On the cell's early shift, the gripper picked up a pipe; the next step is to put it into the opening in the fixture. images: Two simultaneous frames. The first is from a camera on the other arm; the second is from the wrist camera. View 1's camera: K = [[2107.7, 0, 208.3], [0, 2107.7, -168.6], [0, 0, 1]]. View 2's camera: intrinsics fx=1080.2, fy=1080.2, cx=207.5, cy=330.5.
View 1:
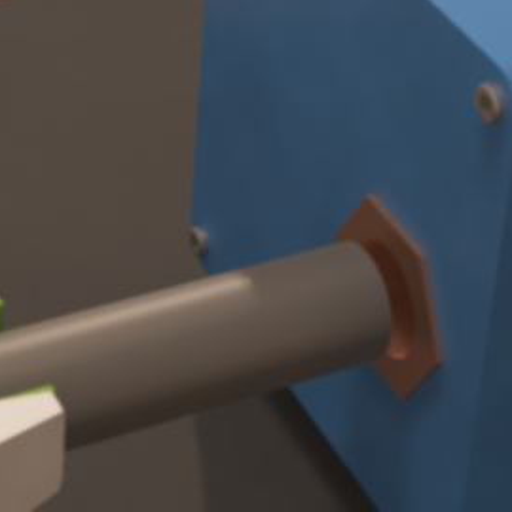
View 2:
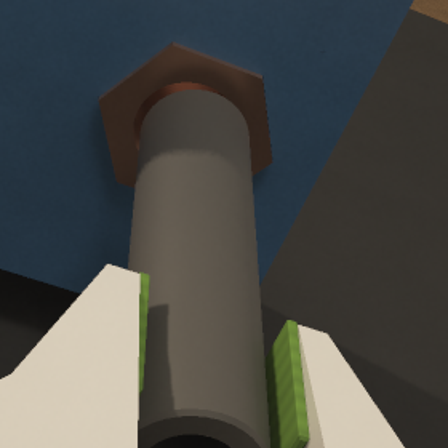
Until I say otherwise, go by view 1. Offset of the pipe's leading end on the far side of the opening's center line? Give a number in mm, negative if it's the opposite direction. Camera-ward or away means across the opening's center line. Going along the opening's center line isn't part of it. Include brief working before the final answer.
View 1: tip at (361, 300), opening at (383, 297)
View 2: tip at (194, 139), opening at (187, 132)
Let g be the gap along the axis, d the offset away from view 1's camera, and s the offset downward in view 1
s ≈ -0.5 mm
In view 1 it looks 3.3 mm out along the axis: 0.9 g + 0.44 d = 3.3
In view 2 it looks 1.2 mm across the axis (right is positive): -0.91 d + 0.41 s = 1.2
Solving: g = 4.4 mm, d = -1.5 mm
Answer: -1.5
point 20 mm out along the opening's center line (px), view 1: (264, 331)
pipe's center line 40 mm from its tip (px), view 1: (112, 370)
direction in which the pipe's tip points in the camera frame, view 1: [0.90, -0.15, 0.41]
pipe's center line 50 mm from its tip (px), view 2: (192, 335)
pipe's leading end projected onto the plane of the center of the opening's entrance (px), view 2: (194, 126)
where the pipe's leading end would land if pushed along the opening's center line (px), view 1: (387, 293)

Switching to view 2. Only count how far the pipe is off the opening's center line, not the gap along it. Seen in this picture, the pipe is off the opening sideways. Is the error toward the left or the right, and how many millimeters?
Toward the right, 1.2 mm

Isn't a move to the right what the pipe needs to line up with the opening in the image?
No

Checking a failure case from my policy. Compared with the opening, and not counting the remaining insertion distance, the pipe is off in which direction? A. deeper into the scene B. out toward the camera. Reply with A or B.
B

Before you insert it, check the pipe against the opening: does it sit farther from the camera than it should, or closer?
Closer
